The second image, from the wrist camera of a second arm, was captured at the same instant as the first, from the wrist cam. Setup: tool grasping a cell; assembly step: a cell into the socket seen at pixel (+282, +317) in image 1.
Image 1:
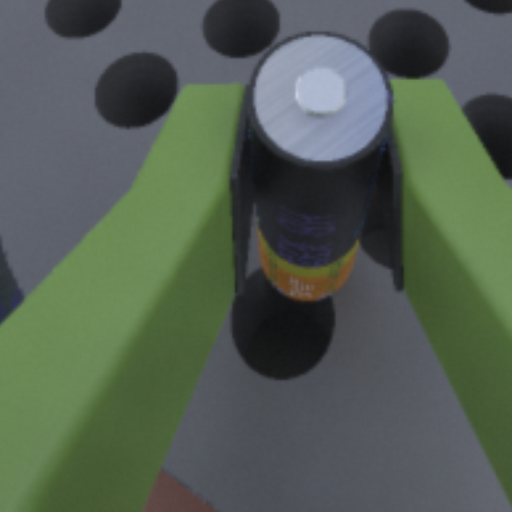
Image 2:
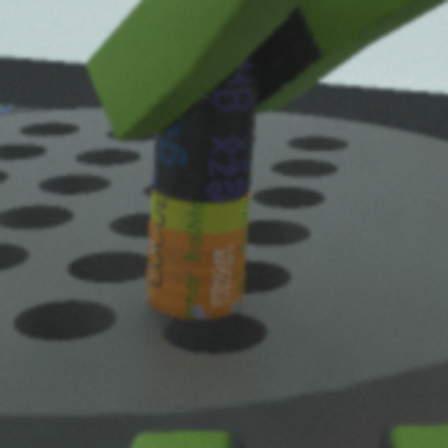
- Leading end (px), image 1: [307, 247]
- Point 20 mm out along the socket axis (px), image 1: [277, 283]
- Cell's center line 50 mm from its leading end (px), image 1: [316, 142]
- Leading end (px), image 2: [194, 301]
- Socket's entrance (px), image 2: [215, 331]
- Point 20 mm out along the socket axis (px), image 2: [215, 226]
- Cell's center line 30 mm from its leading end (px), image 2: [203, 149]
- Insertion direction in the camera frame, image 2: [-0.01, 0.98, 0.22]
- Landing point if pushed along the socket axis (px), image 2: [194, 306]
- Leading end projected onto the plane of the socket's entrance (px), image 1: [307, 249]
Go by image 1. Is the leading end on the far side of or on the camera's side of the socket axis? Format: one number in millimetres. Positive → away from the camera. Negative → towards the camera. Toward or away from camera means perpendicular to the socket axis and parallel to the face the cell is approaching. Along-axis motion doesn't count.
10.9
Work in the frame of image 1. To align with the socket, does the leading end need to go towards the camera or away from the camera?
Towards
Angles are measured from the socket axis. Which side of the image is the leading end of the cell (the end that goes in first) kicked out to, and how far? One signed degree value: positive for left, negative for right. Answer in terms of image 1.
2°
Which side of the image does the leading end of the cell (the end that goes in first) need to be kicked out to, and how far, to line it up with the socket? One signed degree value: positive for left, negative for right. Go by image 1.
-2°
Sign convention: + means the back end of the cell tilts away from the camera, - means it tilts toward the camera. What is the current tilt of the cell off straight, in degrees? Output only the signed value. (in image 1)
-3
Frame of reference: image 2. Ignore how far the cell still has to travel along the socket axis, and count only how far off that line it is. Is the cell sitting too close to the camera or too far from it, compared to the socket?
Too far
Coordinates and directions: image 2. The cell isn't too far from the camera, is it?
Yes, it is.
